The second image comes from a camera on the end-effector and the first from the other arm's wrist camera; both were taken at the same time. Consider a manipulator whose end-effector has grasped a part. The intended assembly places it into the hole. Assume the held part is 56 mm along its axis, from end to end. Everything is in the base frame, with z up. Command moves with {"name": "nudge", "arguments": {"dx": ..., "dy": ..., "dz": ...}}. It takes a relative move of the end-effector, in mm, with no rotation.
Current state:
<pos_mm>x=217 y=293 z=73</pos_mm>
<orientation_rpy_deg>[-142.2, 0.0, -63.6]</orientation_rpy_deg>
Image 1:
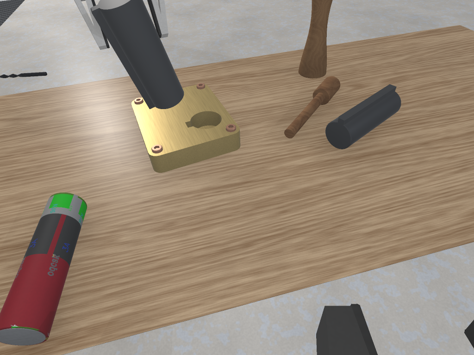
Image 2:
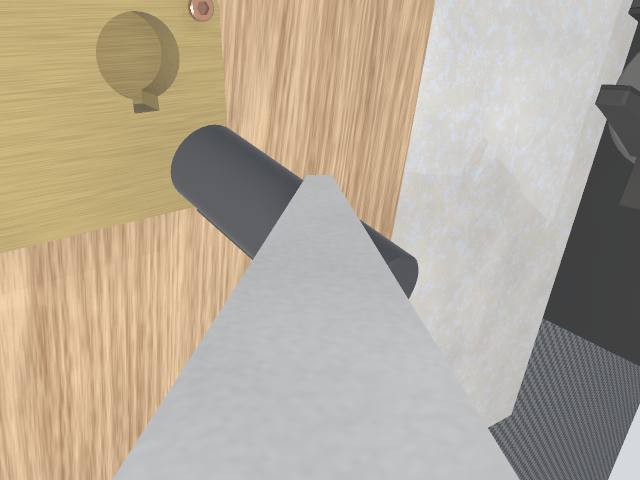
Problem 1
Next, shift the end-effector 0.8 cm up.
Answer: {"name": "nudge", "arguments": {"dx": 0, "dy": 0, "dz": 8}}
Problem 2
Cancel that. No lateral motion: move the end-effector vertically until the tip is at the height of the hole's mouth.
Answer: {"name": "nudge", "arguments": {"dx": 0, "dy": 0, "dz": -24}}
